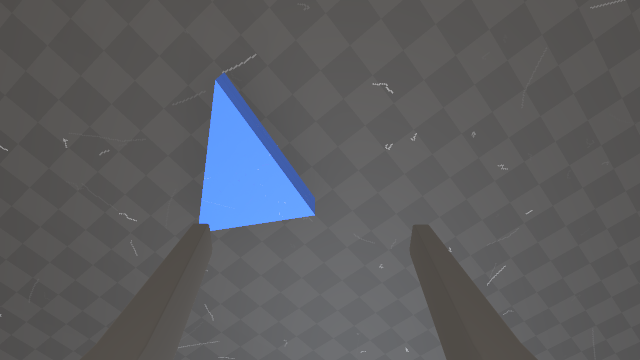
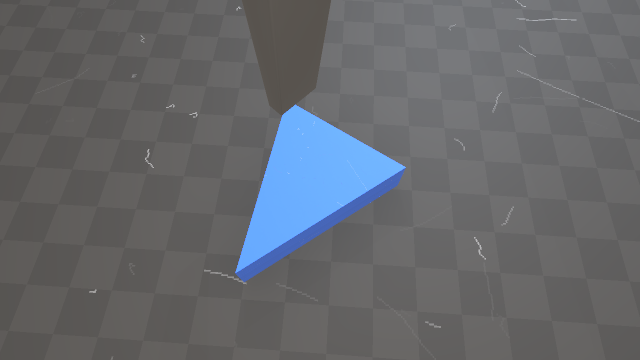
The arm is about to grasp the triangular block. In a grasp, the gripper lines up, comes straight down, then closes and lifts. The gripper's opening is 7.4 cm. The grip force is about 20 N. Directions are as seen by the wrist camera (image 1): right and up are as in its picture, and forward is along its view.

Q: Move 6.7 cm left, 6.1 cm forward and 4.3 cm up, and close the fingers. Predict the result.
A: A finger hits the triangular block on the way in.

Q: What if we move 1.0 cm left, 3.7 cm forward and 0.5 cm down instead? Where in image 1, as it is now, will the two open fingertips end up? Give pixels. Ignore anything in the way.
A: (211, 236) and (369, 237)

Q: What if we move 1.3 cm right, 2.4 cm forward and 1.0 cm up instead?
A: (256, 206) and (427, 206)
